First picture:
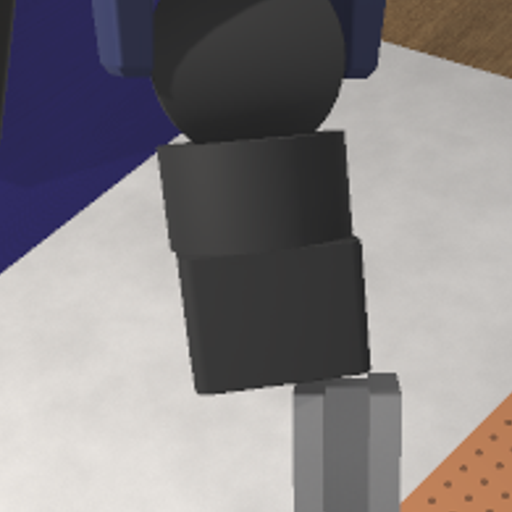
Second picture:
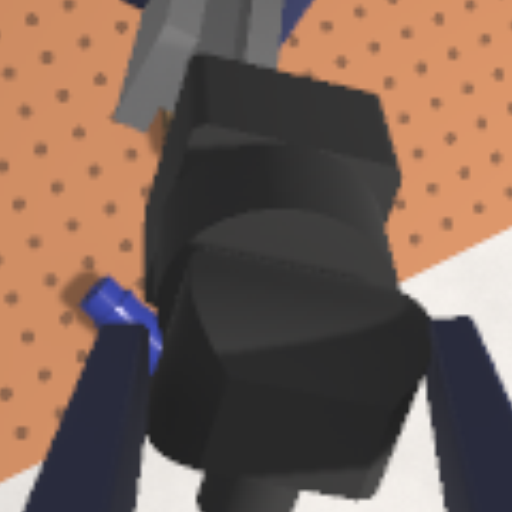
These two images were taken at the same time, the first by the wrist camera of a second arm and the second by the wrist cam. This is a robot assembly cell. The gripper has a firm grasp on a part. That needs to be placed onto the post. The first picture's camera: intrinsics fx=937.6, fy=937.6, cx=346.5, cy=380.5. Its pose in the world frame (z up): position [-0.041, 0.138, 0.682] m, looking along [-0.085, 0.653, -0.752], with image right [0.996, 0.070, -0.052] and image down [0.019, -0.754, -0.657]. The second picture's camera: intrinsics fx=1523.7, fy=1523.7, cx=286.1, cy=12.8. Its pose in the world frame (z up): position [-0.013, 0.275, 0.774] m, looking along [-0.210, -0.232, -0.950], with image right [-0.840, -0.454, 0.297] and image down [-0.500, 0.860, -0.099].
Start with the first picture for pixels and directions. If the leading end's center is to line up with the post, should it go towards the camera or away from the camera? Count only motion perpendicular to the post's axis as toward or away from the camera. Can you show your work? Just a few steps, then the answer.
The first picture: leading end at [275, 363], post at [347, 382]
The second picture: leading end at [261, 157], post at [194, 98]
Let g be the gap along the axis, d the offset away from the first picture's camera, and s the offset to the right in the first picture
s ≈ -12.1 mm
In the first picture it looks 3.4 mm out along the axis: 0.98 g + 0.21 d + 0.01 s = 3.4
In the second picture it looks 6.6 mm out along the axis: 0.49 g + 0.84 d - 0.23 s = 6.6
Solving: g = 3.0 mm, d = 2.8 mm
=> towards

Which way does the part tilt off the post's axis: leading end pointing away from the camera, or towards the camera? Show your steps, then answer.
If it were straight, the part would be seen about 79° from end-on
It's seen about 75° from end-on
Its tail end leans 79 - 75 = 4° towards the camera, so its leading end points away from the camera
=> away

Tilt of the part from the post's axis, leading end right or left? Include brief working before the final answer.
Leading end at [275, 363]
50 mm back along its center line: [242, 54]
If it were straight, that would be at [270, 55]
The difference has a component of 26.6 px left
At about 6.37 px/mm, that's 26.6 / 6.37 = 4.2 mm
Its tail end leans asin(4.2 / 50) = 5° that way, so its leading end points right
=> right

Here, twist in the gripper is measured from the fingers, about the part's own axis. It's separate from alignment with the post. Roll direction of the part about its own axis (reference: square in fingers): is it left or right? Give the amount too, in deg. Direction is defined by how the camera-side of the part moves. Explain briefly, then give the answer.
Across its leading end, its midline runs from [192, 374] to [355, 352]
Square in the fingers, that would run from [197, 380] to [347, 347]
So it's rolled about 17° left
=> left, 17°

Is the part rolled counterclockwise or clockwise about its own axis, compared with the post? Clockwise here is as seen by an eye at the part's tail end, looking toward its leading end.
counterclockwise

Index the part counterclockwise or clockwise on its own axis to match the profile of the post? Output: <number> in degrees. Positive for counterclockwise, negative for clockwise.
-11

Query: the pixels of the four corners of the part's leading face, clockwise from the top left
[189, 353], [340, 334], [374, 373], [196, 397]

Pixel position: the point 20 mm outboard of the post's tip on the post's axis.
[347, 263]

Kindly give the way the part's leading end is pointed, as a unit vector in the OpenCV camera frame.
[0.08, 0.95, 0.29]

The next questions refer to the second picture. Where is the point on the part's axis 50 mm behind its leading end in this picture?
[287, 375]

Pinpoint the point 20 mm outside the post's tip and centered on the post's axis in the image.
[180, 172]

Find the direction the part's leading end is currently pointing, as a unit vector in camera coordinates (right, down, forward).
[-0.07, -0.41, 0.91]

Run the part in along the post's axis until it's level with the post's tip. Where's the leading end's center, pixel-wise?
[262, 147]

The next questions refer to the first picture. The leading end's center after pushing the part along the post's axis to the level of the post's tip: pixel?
[275, 379]

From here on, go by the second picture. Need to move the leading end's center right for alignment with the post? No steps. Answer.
no

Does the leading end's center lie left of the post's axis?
no

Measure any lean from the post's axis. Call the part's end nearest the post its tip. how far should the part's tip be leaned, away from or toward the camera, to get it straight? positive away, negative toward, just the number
-3°

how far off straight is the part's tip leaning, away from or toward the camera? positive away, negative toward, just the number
+3°
